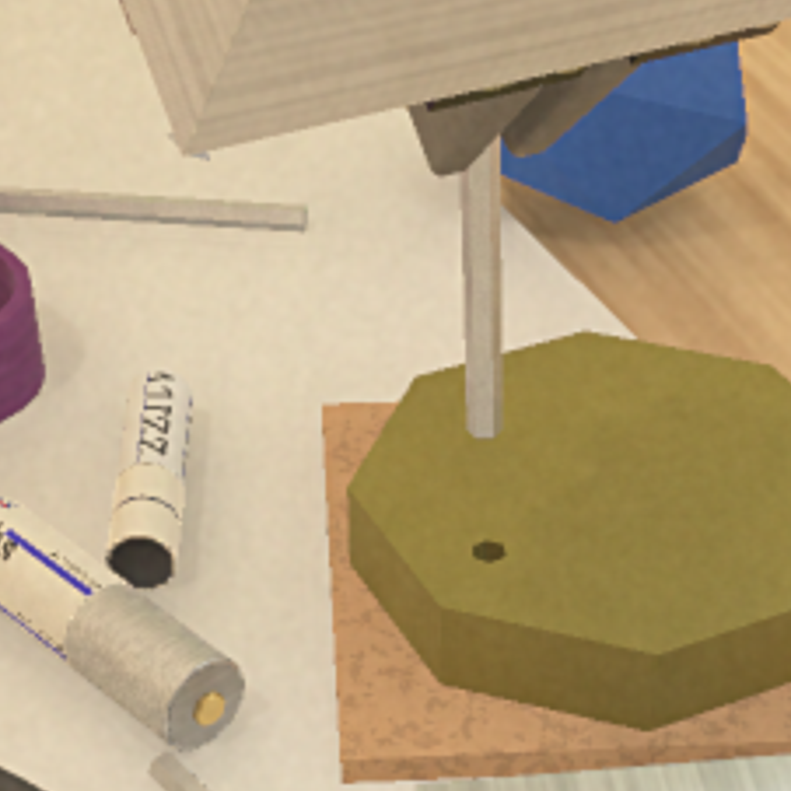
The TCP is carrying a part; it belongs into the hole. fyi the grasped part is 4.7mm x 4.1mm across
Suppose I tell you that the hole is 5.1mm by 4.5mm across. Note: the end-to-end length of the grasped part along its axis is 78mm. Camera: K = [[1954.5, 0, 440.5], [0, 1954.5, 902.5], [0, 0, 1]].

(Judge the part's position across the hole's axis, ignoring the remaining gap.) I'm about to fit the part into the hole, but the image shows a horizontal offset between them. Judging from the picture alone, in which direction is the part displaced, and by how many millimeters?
Left, 1.0 mm.

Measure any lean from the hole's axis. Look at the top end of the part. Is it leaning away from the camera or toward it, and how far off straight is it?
Toward the camera, 2 degrees

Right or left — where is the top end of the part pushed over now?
It is pushed over to the left.
